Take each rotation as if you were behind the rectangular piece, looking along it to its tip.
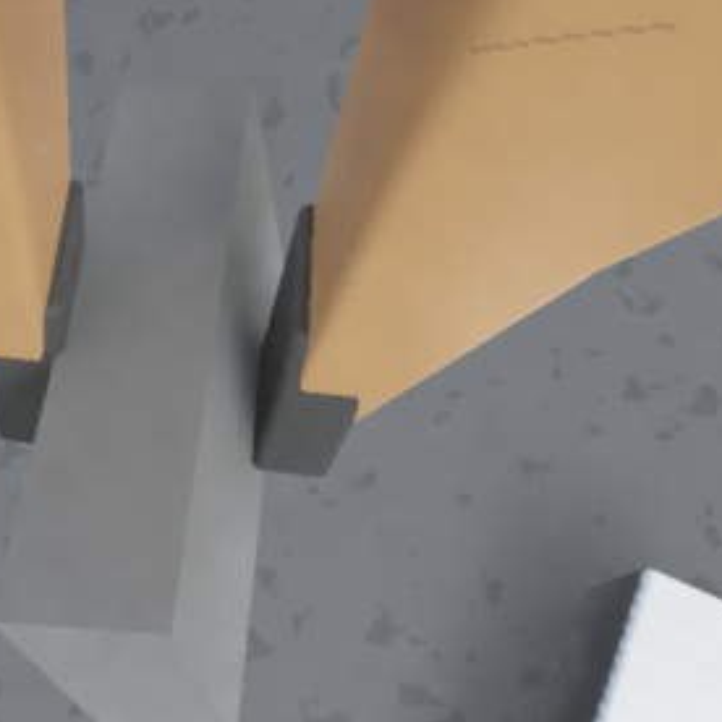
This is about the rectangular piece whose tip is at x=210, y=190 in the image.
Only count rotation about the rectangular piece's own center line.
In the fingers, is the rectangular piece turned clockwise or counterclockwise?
Counterclockwise
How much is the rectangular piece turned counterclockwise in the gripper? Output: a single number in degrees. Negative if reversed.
16
